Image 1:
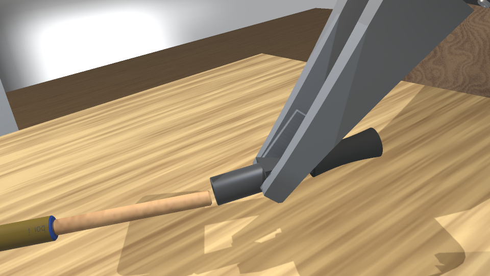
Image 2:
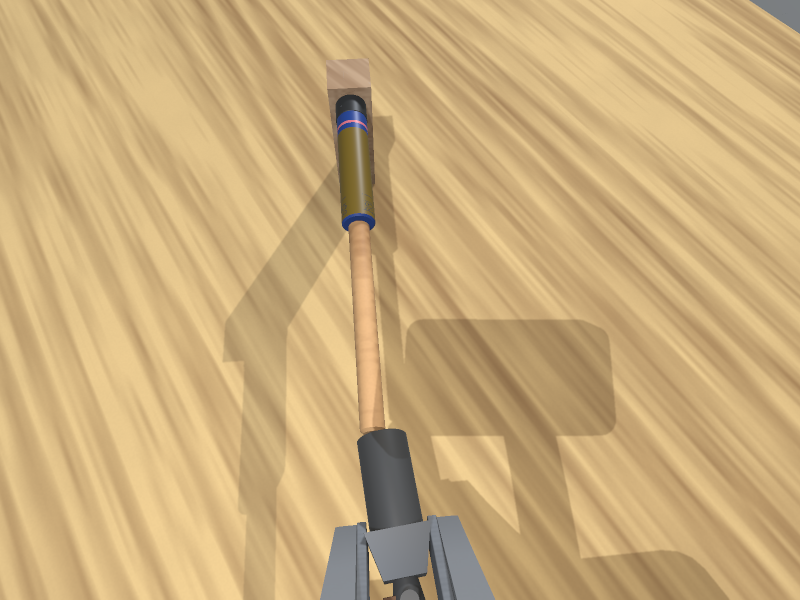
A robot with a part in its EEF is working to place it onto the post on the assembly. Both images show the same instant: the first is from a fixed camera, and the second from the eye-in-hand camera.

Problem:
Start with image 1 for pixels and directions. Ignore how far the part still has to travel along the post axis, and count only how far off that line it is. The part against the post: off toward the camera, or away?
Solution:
away
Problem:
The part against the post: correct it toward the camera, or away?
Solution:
toward the camera
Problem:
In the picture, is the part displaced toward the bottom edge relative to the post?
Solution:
No
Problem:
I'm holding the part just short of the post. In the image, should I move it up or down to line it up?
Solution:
down
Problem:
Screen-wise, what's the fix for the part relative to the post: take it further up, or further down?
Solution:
Take it further down on the screen.
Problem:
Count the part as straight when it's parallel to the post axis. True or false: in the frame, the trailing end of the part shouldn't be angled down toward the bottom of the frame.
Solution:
False
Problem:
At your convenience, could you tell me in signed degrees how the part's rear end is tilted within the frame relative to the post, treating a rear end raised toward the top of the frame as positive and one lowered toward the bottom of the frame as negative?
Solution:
+6.2°
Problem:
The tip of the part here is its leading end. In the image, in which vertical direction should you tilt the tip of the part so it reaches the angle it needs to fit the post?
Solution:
Up
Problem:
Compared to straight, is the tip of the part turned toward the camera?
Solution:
Yes
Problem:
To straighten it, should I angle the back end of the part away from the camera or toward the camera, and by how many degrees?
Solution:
Toward the camera, 2.3 degrees
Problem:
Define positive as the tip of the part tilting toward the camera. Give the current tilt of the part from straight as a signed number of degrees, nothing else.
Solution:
2.3
